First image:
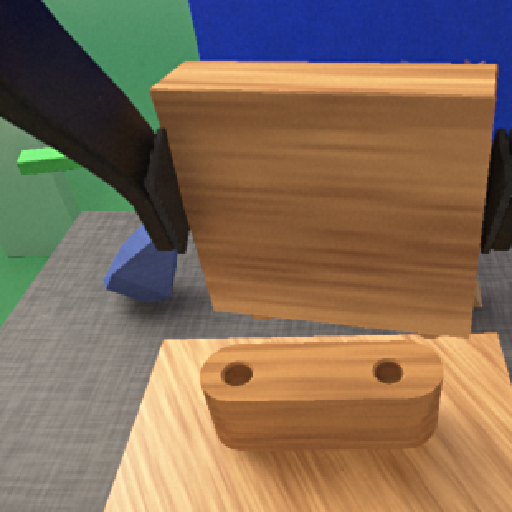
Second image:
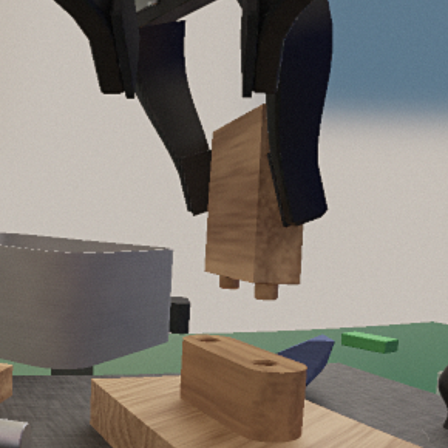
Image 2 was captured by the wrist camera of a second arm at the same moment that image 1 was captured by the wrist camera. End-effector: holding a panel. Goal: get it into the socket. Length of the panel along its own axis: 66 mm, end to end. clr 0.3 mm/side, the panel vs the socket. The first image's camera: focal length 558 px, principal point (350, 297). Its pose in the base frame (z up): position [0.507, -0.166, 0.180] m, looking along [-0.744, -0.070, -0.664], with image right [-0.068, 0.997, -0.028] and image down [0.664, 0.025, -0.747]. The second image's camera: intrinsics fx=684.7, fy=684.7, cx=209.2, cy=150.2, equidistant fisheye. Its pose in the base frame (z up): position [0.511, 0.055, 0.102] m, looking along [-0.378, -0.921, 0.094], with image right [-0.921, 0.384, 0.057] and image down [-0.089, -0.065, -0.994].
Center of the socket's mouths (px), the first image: (313, 372)
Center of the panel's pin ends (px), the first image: (344, 320)
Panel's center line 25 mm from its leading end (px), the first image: (338, 246)
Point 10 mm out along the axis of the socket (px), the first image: (310, 350)
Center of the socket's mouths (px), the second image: (234, 350)
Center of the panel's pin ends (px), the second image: (245, 293)
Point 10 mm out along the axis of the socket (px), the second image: (236, 326)
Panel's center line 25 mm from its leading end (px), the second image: (249, 228)
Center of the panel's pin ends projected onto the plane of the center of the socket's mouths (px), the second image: (241, 356)
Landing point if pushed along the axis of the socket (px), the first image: (347, 378)
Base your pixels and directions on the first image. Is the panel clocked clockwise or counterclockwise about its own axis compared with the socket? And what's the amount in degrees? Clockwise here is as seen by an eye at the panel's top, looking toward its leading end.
12 deg clockwise
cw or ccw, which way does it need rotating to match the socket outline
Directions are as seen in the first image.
ccw
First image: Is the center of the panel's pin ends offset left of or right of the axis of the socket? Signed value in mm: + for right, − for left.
10.3
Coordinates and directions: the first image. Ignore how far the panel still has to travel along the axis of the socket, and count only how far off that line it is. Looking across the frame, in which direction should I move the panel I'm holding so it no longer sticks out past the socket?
To the left.
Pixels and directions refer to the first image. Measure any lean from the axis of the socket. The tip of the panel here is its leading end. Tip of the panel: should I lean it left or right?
Left.
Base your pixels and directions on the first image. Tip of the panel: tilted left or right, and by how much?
Right by 2°
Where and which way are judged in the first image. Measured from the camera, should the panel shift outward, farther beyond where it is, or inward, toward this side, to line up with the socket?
Outward
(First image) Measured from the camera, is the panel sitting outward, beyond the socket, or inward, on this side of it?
Inward
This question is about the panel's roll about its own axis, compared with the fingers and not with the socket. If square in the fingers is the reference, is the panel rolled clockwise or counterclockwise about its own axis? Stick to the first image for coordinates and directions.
Clockwise
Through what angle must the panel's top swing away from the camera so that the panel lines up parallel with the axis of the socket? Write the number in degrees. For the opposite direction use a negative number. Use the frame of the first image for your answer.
-1
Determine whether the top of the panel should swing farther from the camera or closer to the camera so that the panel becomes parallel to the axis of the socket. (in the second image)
Closer
